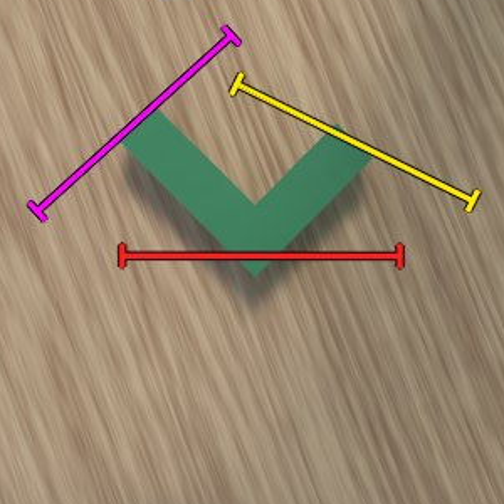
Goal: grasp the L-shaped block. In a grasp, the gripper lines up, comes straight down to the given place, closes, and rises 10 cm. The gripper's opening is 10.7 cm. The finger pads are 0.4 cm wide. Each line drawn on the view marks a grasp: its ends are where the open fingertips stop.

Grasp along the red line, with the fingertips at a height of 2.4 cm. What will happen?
The fingers miss it, and close on air.
